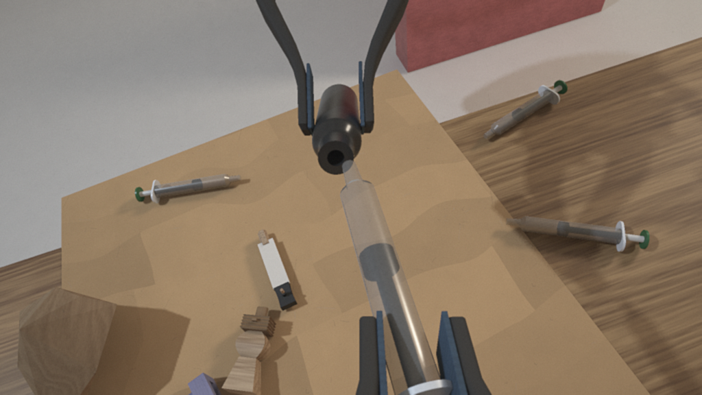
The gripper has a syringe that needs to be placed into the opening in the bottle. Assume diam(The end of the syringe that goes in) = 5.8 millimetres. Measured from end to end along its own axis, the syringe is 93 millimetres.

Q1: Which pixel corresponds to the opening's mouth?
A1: [335, 158]
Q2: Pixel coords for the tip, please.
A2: [348, 165]
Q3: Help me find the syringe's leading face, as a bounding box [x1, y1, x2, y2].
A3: [342, 160, 355, 170]
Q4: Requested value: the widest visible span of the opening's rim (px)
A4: 17
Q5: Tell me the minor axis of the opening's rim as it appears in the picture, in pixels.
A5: 16
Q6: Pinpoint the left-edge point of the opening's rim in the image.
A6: [327, 157]
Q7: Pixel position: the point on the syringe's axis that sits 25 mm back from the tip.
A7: [366, 222]
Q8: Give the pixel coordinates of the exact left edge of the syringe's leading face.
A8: [342, 166]
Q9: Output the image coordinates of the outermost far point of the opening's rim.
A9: [335, 166]
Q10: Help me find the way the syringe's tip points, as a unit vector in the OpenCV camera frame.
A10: [-0.22, -0.74, 0.64]
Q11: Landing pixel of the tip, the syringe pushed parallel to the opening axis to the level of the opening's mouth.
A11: [348, 152]
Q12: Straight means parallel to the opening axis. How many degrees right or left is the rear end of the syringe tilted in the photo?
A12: 13° right.
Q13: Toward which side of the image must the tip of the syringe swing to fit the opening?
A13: Right
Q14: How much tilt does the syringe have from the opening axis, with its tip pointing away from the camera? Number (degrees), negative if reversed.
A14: -23
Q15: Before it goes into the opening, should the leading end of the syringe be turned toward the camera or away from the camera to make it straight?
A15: away
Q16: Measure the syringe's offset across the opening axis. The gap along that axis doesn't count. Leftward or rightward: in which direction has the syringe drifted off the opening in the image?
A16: Rightward
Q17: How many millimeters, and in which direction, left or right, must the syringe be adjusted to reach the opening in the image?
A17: 5 mm, left
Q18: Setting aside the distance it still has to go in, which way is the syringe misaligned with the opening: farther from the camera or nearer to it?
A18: Nearer
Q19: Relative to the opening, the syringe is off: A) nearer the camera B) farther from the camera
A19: A
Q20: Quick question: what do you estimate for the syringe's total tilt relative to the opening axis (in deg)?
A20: 26
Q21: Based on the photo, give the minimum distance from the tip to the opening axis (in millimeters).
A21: 5
